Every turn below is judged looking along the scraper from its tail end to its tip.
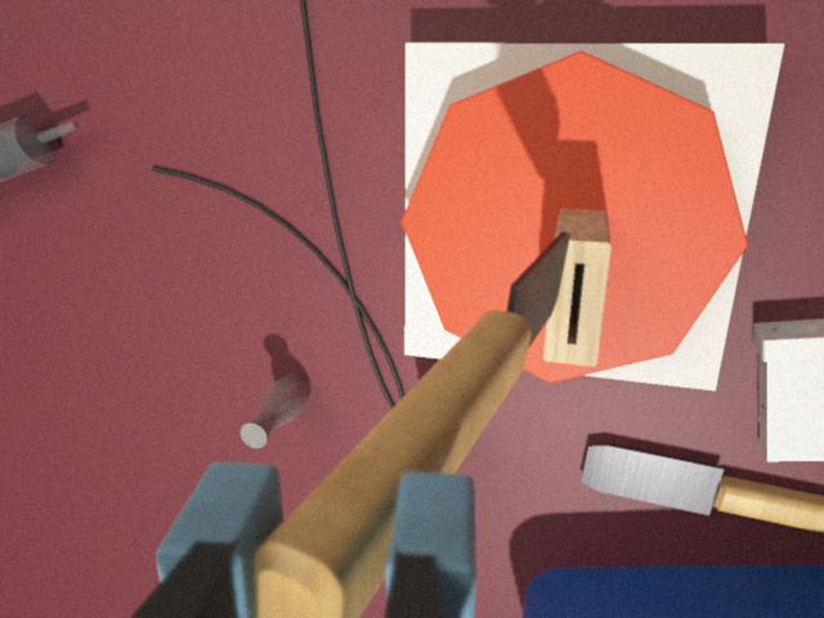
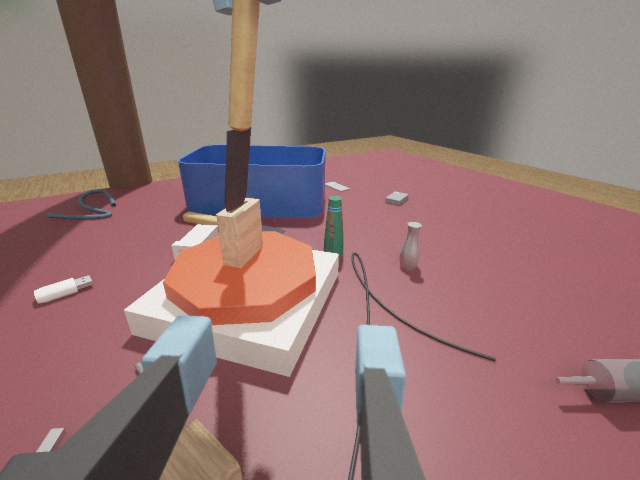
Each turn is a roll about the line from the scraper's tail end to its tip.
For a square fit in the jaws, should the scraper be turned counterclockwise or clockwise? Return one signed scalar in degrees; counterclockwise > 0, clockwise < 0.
6
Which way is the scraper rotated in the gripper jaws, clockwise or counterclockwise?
clockwise
